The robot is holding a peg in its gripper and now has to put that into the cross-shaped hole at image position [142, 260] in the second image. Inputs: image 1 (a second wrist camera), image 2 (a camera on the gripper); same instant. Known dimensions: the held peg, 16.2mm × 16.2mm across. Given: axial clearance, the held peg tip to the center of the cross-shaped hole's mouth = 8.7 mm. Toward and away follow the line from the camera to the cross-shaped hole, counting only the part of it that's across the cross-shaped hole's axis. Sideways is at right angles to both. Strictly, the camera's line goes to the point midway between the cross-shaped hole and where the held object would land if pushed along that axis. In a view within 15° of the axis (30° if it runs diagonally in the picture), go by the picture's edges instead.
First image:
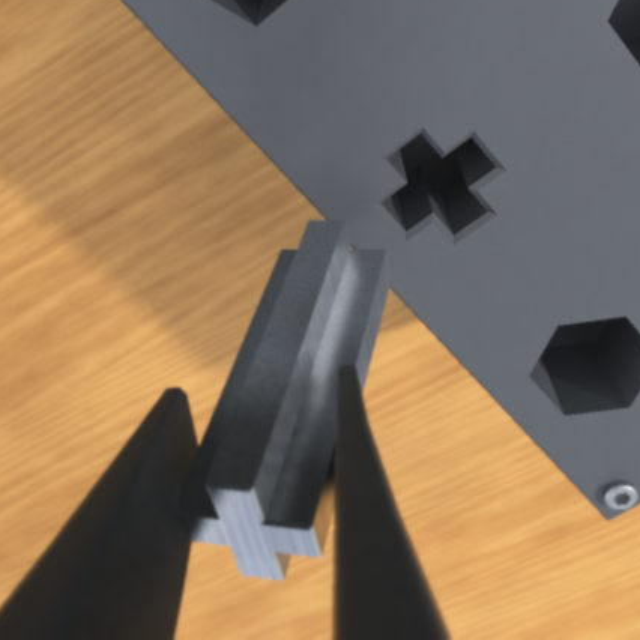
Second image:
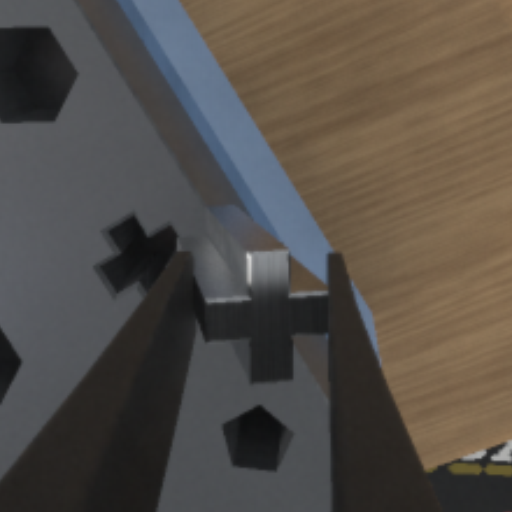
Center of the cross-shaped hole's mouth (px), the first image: (438, 188)
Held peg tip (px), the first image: (336, 261)
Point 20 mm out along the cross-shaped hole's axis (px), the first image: (458, 250)
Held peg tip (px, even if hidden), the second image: (220, 249)
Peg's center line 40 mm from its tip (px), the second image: (260, 302)
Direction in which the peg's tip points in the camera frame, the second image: [-0.18, 0.03, 0.98]
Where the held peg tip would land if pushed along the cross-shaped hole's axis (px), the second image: (226, 234)
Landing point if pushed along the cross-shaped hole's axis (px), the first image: (334, 235)
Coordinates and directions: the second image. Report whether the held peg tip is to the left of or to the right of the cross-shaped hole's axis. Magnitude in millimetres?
Right, 12.1 mm
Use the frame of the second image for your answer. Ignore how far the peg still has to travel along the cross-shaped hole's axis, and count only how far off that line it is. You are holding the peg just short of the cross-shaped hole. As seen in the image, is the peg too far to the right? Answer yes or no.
Yes
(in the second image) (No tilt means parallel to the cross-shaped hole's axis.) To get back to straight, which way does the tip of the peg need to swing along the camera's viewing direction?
Toward the camera
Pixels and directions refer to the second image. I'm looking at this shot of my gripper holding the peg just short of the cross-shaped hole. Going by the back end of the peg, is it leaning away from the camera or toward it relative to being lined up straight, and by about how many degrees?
Toward the camera, 15°
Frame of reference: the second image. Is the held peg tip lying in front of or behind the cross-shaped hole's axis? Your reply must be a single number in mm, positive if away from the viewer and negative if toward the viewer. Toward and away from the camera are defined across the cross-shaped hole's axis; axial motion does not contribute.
-13.2
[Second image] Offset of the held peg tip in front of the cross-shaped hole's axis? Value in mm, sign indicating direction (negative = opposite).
13.2
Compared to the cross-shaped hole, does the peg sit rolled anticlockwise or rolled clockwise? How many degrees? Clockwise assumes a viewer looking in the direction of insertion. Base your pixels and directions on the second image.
Clockwise, 31 deg
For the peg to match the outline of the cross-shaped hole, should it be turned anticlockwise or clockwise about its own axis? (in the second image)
Anticlockwise
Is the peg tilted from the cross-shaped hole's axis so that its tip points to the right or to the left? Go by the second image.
Left
